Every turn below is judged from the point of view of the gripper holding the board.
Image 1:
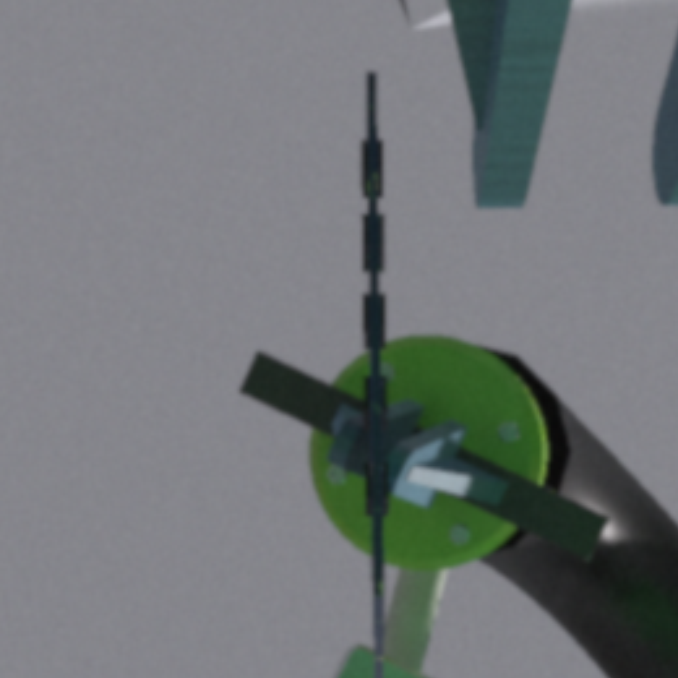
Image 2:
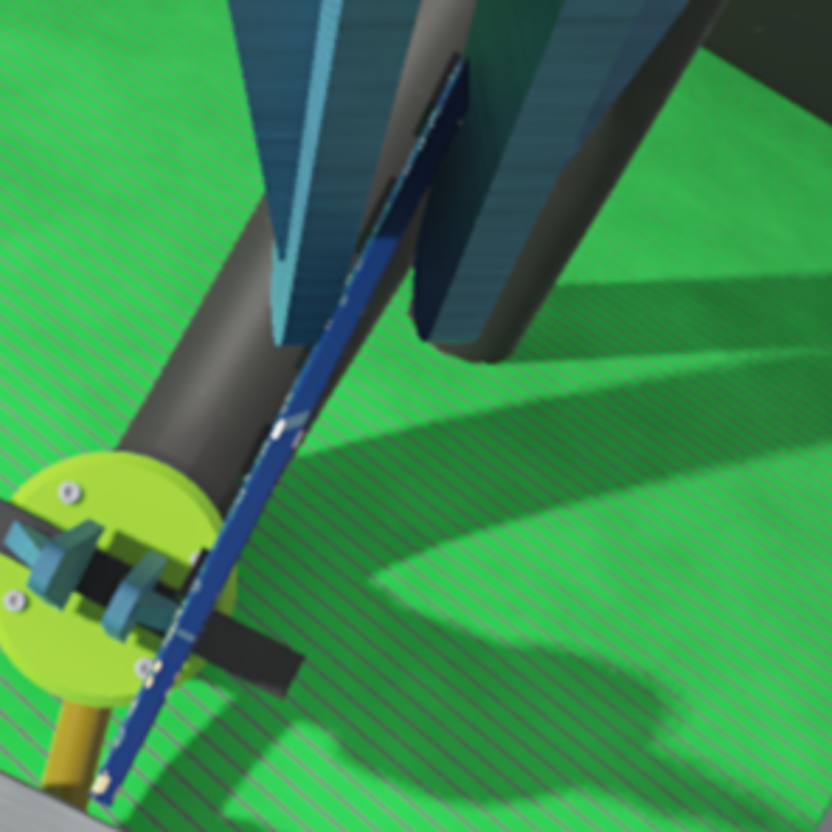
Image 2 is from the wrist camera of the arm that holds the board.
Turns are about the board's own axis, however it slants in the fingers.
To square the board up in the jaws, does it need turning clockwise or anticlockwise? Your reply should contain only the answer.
Anticlockwise
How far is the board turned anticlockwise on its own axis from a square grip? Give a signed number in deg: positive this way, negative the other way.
-28
